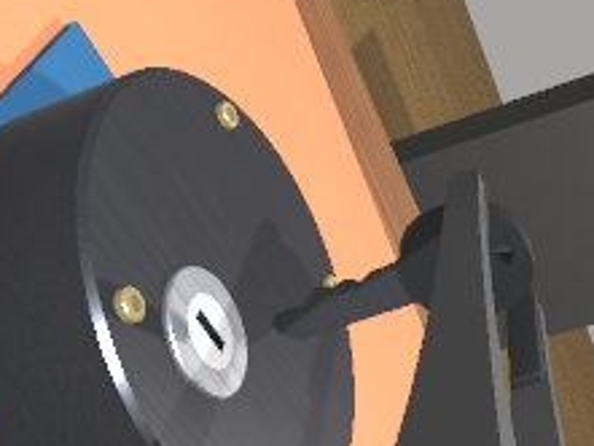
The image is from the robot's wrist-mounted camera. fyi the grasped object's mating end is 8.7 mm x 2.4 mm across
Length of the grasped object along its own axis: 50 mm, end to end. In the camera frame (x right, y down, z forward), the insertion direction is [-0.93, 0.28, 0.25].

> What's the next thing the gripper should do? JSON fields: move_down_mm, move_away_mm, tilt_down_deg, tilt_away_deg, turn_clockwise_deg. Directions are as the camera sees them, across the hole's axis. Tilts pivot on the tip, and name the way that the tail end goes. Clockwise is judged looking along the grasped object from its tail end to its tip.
{"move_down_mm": -2.3, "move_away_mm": -2.2, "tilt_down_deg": 1, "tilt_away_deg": -2, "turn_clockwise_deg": 0}
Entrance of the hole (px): [210, 331]
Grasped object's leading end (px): [276, 324]
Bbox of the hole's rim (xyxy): [195, 308, 224, 353]
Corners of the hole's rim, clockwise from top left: [199, 308], [224, 343], [221, 353], [195, 318]
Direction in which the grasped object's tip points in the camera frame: [-0.93, 0.31, 0.22]
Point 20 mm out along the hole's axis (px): [305, 302]
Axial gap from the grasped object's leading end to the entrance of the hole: 12.2 mm
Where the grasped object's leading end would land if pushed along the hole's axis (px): [219, 341]
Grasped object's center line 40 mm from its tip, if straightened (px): [476, 264]
